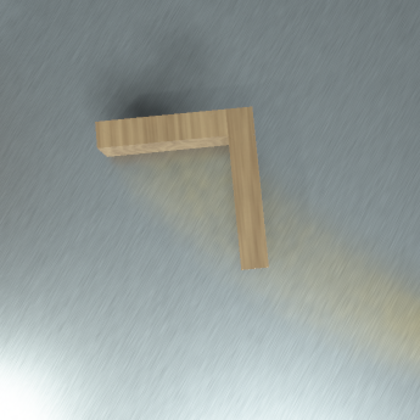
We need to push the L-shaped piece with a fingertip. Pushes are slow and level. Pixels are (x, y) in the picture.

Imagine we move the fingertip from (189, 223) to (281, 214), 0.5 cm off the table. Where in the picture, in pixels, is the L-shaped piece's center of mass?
(209, 164)

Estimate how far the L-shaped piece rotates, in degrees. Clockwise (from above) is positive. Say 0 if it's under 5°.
-37
